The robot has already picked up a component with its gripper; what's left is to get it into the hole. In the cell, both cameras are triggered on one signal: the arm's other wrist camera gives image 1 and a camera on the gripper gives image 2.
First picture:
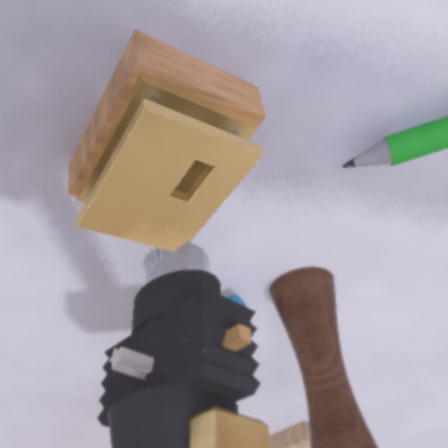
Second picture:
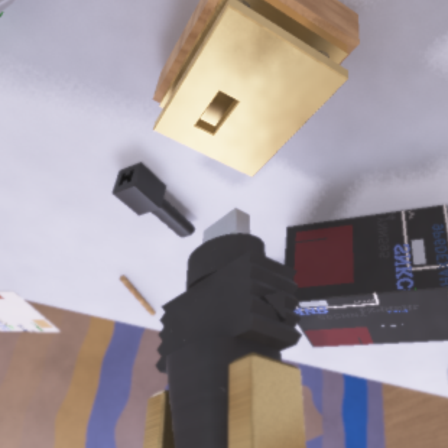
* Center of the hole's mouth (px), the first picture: (191, 182)
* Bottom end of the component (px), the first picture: (177, 257)
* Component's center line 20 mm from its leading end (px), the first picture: (175, 328)
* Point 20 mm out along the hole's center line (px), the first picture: (198, 234)
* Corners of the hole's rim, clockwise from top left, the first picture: (196, 161), (214, 167), (187, 203), (169, 197)
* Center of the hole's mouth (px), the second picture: (216, 114)
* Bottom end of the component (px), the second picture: (226, 222)
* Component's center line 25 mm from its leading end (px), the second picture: (224, 302)
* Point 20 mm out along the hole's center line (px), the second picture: (206, 163)
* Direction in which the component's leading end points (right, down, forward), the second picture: [-0.01, -0.84, 0.55]
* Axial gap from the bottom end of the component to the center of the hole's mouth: 33.7 mm
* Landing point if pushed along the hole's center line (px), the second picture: (238, 136)
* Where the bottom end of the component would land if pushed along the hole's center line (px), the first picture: (167, 163)
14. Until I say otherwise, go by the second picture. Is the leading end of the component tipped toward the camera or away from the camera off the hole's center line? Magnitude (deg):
1° away
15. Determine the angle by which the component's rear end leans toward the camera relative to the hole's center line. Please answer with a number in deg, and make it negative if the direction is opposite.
+1
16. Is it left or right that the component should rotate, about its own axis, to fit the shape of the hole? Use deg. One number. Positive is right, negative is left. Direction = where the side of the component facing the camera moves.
-10
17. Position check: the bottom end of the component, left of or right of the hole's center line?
Right
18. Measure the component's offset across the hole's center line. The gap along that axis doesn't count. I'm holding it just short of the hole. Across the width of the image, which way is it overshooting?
To the right.
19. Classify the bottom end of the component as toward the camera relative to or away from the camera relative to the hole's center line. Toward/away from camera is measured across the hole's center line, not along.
Away
